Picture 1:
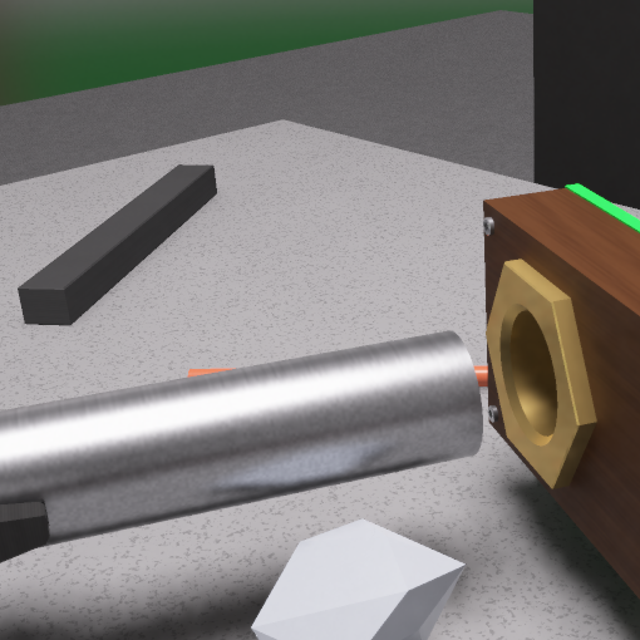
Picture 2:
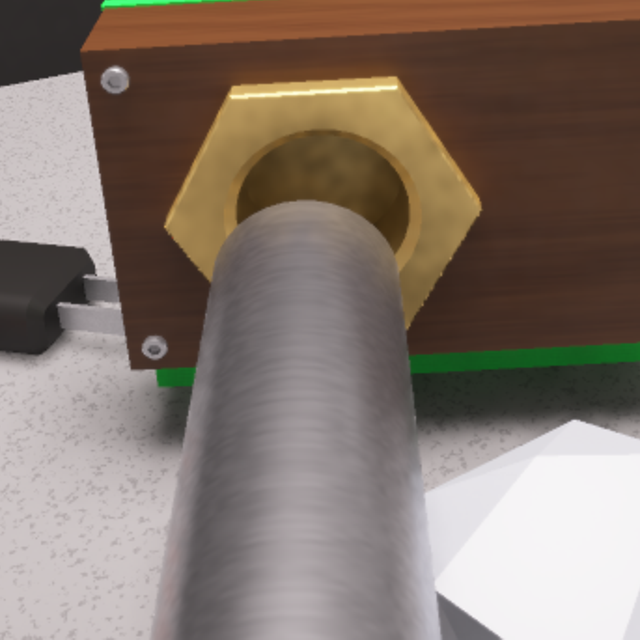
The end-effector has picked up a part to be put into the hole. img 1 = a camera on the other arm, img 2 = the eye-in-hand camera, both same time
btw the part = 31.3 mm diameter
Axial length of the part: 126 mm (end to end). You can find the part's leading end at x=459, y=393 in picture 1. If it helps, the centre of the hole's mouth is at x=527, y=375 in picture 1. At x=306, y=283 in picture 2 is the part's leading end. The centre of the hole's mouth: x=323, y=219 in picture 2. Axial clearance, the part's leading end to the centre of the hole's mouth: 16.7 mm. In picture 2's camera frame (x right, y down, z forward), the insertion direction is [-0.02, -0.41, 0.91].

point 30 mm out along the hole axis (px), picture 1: x=411, y=397
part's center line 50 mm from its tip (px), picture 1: x=259, y=432
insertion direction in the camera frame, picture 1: [0.94, -0.18, 0.28]
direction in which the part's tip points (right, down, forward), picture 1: [0.94, -0.18, 0.28]
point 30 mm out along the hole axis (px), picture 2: x=322, y=311
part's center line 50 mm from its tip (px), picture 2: x=300, y=491
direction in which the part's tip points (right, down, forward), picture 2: [-0.02, -0.41, 0.91]
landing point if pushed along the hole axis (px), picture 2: x=307, y=234
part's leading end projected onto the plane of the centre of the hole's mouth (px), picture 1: x=522, y=380
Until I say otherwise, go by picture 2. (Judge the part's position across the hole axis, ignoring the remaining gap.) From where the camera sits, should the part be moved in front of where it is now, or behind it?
in front
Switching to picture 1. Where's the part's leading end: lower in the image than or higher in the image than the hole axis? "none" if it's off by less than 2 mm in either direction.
none
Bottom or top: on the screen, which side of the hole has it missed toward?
bottom
